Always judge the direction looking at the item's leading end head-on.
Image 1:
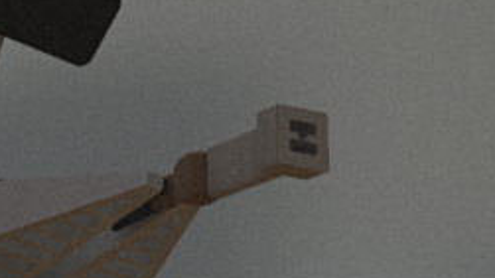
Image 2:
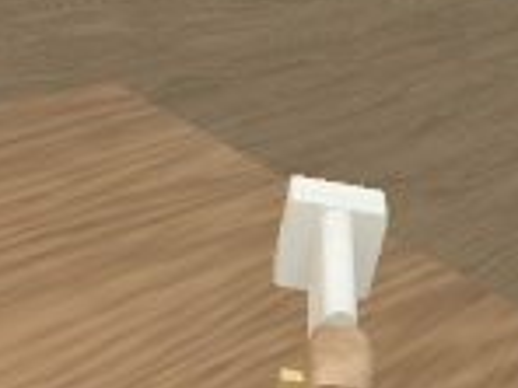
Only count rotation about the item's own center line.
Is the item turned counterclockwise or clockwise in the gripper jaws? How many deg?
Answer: counterclockwise, 11°

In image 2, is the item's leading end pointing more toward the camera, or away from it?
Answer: away

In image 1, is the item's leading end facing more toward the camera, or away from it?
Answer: toward
